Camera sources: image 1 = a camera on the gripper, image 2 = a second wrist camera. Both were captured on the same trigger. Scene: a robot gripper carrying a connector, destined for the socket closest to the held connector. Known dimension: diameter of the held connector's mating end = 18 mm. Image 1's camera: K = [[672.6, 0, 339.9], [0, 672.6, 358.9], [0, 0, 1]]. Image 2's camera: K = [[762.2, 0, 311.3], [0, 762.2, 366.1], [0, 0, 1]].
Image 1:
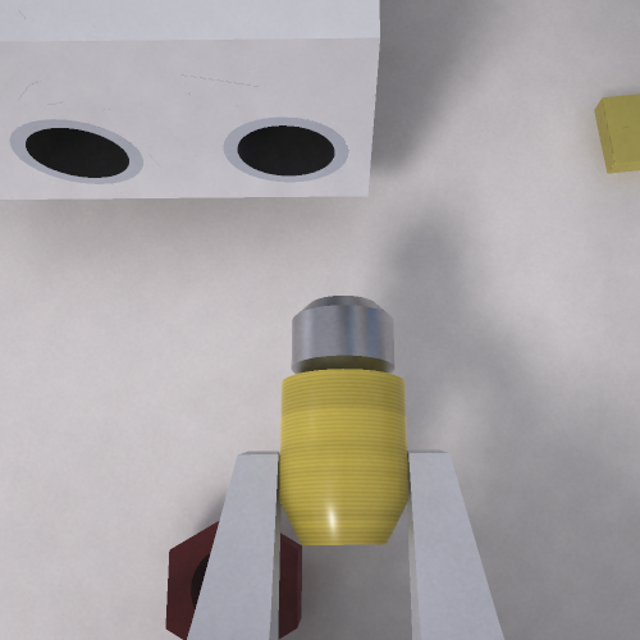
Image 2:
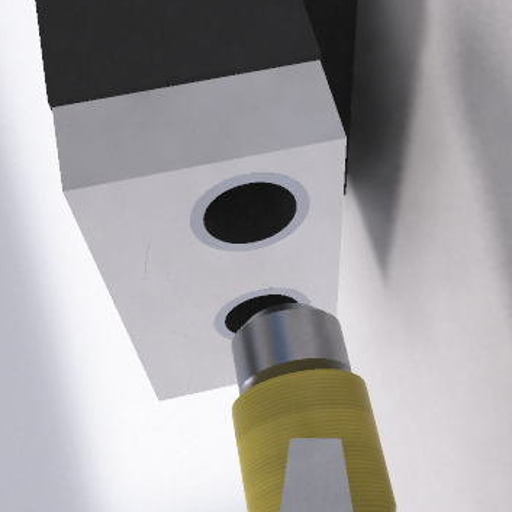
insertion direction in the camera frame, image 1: [-0.01, -0.98, 0.22]
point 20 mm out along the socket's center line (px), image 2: [272, 301]
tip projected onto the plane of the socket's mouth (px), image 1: [341, 151]
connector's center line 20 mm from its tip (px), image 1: [343, 418]
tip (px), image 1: [342, 307]
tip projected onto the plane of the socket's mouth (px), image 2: [245, 179]
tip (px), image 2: [283, 323]
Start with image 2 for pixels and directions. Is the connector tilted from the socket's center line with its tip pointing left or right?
right
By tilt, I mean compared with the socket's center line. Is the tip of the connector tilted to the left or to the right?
The tip is tilted to the right.
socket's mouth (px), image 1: [286, 152]
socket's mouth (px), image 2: [250, 214]
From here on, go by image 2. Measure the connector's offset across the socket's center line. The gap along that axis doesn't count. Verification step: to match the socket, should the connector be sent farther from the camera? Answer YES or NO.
YES
